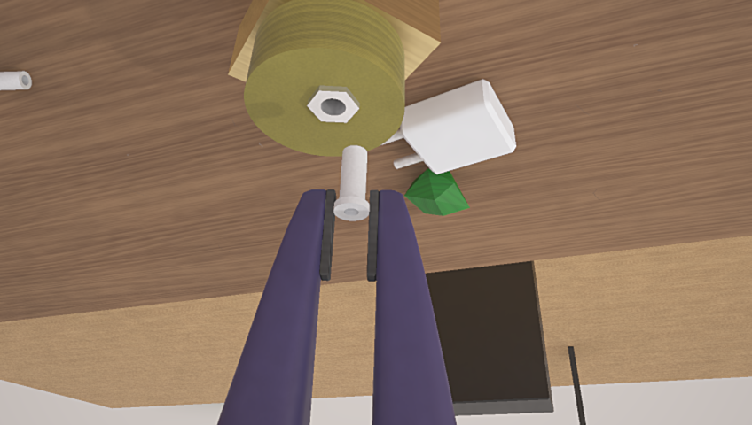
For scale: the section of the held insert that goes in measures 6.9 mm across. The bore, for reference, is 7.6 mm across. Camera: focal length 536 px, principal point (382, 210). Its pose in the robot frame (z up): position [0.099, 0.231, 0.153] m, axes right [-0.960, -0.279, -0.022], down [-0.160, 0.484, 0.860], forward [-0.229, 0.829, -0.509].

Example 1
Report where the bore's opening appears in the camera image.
(333, 107)
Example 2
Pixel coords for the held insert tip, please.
(354, 153)
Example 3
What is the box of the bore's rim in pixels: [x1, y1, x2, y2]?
[320, 98, 345, 115]
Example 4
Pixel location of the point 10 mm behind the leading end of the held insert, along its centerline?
(353, 182)
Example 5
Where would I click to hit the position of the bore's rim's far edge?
(332, 115)
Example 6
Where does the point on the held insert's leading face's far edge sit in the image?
(354, 160)
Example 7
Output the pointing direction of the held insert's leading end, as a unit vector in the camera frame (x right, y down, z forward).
[0.02, -0.86, 0.51]
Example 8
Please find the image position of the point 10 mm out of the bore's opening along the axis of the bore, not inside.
(330, 133)
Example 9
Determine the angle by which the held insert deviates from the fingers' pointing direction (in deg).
0°
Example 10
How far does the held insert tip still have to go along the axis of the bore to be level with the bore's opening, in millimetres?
16 mm
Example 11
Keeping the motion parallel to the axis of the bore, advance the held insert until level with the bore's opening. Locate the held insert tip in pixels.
(357, 108)
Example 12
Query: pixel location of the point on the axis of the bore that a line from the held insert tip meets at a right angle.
(329, 151)
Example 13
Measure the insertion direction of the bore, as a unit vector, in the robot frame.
[0.00, 0.00, -1.00]
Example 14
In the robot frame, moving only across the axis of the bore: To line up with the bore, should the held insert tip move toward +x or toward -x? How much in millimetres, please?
+x, 7 mm
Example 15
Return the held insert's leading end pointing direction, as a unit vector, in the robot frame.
[0.00, 0.00, -1.00]
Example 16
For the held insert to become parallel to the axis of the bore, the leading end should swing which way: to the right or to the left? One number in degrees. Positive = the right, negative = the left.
0
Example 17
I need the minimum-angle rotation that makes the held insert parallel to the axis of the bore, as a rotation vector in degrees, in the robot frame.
[0, 0, 0]
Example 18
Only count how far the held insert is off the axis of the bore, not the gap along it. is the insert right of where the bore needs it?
yes
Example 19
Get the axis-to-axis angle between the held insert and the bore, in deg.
0°
